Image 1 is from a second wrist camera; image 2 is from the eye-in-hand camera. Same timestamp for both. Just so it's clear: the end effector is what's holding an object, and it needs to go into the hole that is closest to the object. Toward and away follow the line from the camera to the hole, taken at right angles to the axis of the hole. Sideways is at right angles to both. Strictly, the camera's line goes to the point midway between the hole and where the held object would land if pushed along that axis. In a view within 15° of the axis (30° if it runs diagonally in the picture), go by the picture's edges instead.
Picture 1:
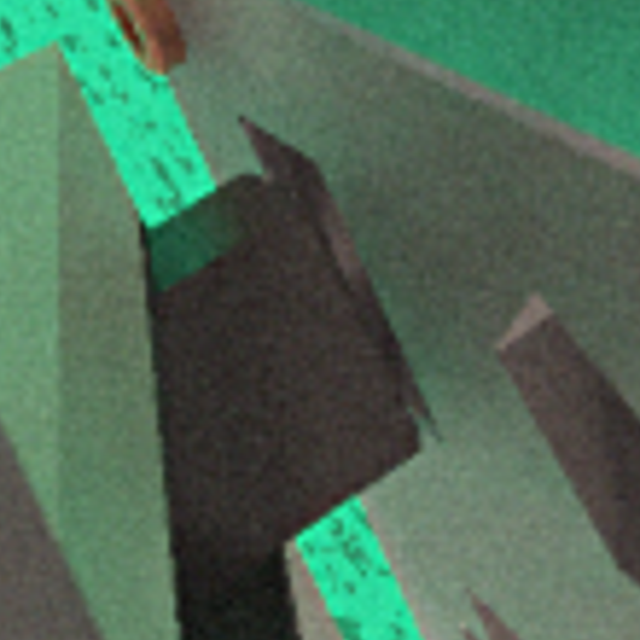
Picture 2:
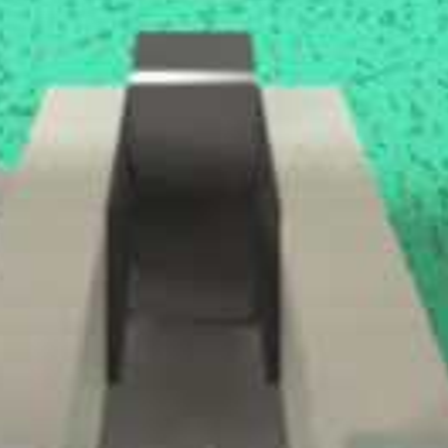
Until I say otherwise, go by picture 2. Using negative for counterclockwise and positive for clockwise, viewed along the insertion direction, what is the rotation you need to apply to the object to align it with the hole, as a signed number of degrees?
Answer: +3.7°
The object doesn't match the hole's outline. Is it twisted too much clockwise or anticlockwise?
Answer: anticlockwise
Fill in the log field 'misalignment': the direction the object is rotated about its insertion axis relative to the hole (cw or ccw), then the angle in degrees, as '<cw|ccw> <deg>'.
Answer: ccw 3.7
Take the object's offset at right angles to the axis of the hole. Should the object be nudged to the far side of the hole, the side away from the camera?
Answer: Yes
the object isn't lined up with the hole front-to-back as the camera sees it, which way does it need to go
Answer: back, away from the camera
